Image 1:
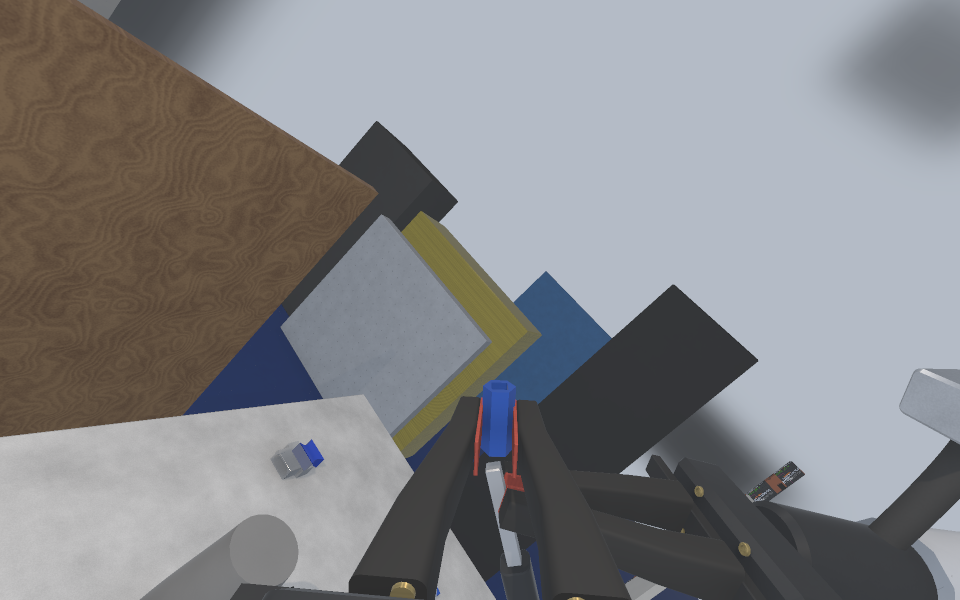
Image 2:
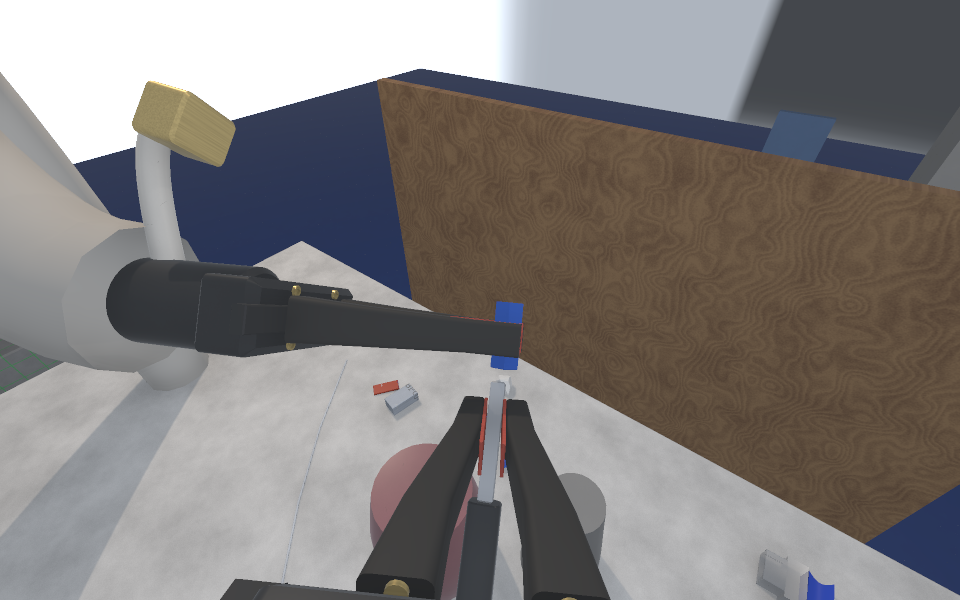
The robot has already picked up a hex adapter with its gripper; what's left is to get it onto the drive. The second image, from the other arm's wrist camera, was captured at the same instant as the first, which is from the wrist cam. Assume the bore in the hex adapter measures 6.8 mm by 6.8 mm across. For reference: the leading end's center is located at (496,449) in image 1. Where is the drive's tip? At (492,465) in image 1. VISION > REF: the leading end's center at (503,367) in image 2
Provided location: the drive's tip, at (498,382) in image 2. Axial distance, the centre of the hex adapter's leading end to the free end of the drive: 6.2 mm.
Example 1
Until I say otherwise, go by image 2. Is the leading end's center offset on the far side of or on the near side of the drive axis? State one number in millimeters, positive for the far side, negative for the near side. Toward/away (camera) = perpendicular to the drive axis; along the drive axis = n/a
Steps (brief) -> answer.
Image 2: leading end at (503,367), drive at (498,382)
Image 1: leading end at (496,449), drive at (492,465)
Let g be the gap along the axis, d the offset away from image 2's camera, and s the offset to the right in image 2
s ≈ 1.6 mm
In image 2 it looks 6.4 mm out along the axis: 1.0 g - 0.07 d = 6.4
In image 1 it looks 3.2 mm across the axis (right is positive): -1.0 d + 0.09 s = 3.2
Solving: g = 6.2 mm, d = -3.1 mm
Answer: -3.1
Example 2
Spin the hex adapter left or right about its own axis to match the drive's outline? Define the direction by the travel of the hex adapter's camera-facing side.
left
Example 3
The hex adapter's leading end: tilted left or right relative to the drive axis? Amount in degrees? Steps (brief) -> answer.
Leading end at (503,367)
20 mm back along its center line: (508,322)
If it were straight, that would be at (508,323)
The difference has a component of 0.8 px left
At about 2.23 px/mm, that's 0.8 / 2.23 = 0.4 mm
Its tail end leans asin(0.4 / 20) = 1° that way, so its leading end points right
Answer: right, 1°
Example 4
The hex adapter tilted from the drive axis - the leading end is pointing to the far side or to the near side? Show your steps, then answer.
Leading end at (503,367)
20 mm back along its center line: (508,322)
If it were straight, that would be at (508,323)
The difference has a component of 2.3 px to the near side
At about 0.47 px/mm, that's 2.3 / 0.47 = 4.9 mm
Its tail end leans asin(4.9 / 20) = 14° that way, so its leading end points to the far side
Answer: far side
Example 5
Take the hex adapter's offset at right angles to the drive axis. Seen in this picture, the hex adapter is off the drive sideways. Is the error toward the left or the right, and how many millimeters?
Toward the right, 1.6 mm
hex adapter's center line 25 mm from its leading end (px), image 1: (499,395)
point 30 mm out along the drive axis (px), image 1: (478,401)
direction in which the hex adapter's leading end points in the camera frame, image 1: [-0.04, 0.98, 0.22]
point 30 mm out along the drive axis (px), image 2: (505,317)
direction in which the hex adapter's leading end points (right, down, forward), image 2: [-0.09, 1.00, -0.02]
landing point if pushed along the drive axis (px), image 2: (502,381)
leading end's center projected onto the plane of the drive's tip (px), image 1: (499,461)
